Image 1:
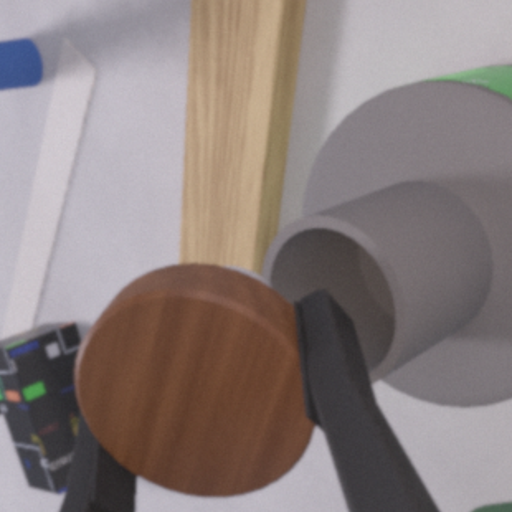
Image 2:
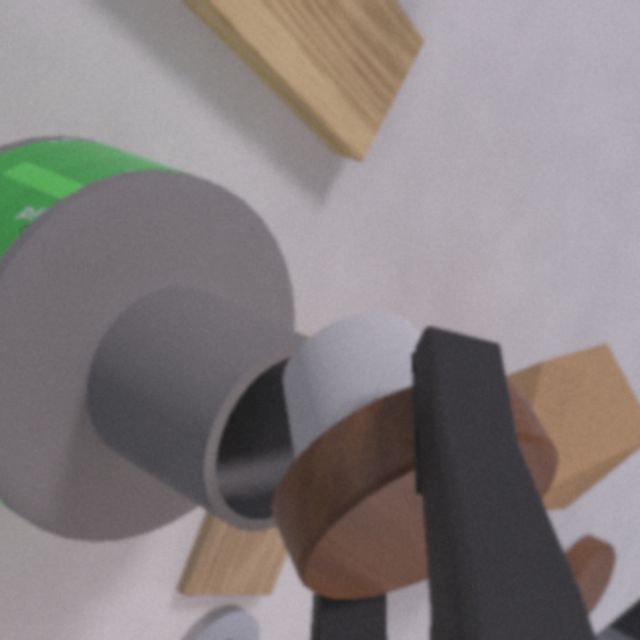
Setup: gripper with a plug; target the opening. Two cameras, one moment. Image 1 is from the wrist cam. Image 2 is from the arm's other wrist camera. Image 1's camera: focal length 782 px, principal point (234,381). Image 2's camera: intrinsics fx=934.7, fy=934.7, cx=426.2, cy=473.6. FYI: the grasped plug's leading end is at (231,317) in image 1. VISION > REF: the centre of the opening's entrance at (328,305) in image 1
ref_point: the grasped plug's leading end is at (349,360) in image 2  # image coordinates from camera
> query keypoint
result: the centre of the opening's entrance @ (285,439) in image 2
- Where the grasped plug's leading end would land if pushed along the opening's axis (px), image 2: (307,341)
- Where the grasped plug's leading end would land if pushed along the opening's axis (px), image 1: (263,302)

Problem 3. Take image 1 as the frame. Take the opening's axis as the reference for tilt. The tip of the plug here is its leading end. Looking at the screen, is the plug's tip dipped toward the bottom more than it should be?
No

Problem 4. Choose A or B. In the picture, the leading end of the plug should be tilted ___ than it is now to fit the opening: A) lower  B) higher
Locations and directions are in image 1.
A

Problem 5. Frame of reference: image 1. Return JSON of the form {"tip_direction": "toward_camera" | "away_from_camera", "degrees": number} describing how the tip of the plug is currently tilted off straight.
{"tip_direction": "away_from_camera", "degrees": 25}
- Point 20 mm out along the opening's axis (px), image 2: (364,481)
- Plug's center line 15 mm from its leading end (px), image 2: (384,428)
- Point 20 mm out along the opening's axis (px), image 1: (265,336)
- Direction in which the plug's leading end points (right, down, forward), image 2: [-0.42, -0.80, 0.42]

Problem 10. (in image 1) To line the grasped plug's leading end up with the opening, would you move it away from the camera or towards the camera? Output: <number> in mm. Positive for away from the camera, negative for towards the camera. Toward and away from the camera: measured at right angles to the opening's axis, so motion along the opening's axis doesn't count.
-17.7
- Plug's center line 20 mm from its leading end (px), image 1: (210,363)

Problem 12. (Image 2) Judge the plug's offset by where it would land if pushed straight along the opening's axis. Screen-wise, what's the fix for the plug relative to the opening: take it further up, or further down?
Take it further down on the screen.

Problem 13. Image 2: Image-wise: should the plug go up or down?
Down
